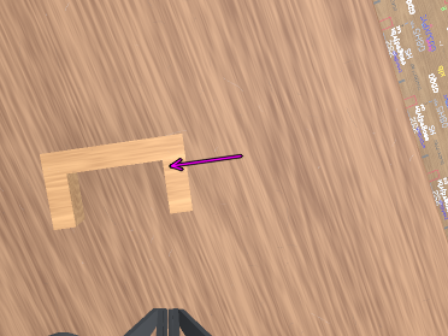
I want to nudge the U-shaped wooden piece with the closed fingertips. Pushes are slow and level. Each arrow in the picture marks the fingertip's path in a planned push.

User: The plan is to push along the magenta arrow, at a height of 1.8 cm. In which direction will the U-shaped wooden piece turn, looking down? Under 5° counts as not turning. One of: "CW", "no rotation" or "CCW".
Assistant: no rotation
